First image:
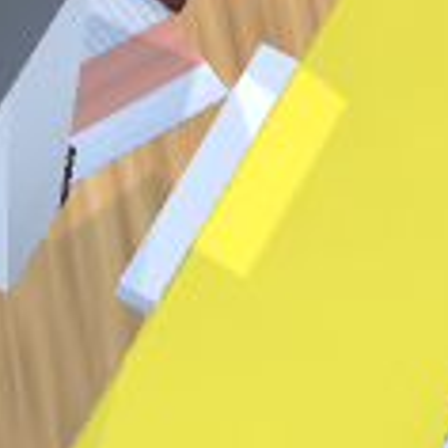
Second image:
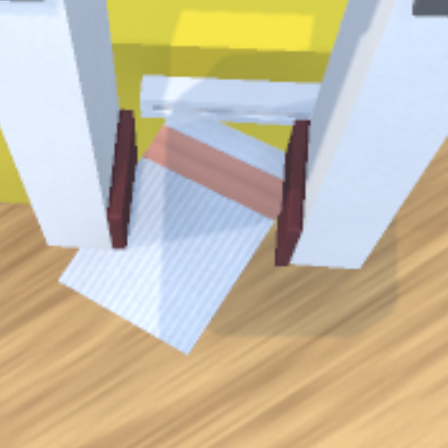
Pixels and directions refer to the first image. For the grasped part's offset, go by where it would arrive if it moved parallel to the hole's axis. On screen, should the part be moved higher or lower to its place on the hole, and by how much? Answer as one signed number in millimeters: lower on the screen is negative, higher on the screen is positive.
+0.7 mm

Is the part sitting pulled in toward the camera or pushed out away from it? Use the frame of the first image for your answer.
Pulled in toward the camera, 4.1 mm.

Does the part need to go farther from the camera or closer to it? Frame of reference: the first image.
Farther from the camera, by 4.1 mm.

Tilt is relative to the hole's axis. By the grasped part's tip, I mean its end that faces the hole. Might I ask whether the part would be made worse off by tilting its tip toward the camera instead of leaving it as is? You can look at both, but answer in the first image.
Yes

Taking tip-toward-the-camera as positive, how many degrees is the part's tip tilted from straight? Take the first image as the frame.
10 degrees

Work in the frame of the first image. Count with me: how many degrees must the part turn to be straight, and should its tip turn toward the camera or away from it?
10 degrees, away from the camera.

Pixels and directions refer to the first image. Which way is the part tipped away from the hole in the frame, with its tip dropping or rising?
dropping

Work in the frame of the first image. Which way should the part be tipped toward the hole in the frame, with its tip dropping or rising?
rising
